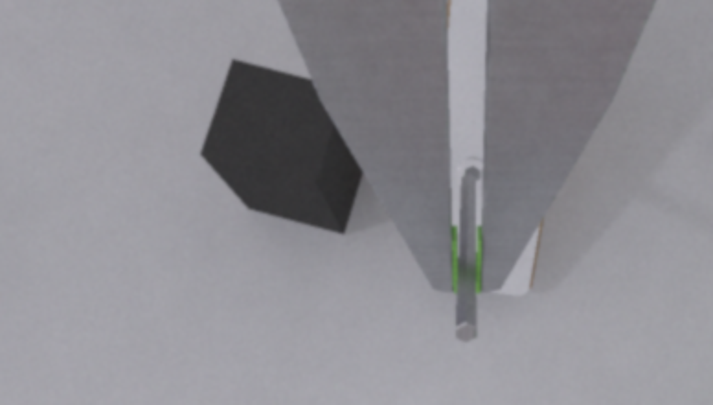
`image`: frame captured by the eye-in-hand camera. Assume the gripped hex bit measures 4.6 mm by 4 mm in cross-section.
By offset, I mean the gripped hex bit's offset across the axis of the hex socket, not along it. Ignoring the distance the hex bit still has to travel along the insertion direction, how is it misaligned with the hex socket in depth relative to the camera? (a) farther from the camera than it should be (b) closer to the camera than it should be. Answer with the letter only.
b

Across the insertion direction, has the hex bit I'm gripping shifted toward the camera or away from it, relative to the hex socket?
It has shifted toward the camera.

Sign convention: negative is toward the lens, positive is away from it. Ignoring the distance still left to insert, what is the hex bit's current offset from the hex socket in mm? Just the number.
-4.4

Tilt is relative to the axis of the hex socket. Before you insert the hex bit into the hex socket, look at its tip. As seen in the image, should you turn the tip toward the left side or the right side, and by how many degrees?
The right side, 4 degrees

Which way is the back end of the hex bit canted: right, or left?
It's canted right.
